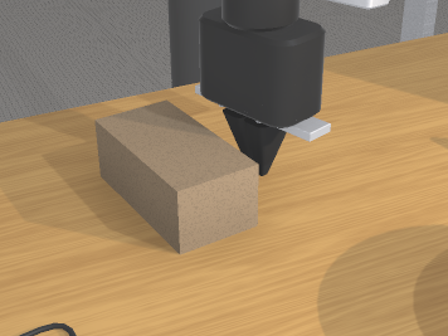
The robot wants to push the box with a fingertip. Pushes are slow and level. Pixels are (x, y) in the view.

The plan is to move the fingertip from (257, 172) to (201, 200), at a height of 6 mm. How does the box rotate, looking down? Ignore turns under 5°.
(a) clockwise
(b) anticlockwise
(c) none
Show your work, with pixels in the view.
In the view, it goes mostly left.
The center of mass is at (172, 170). Projected to the push's height, it's at (173, 192).
The push's line passes below the center of mass.
Pushing left, below the center of mass, turns it clockwise.
Answer: a
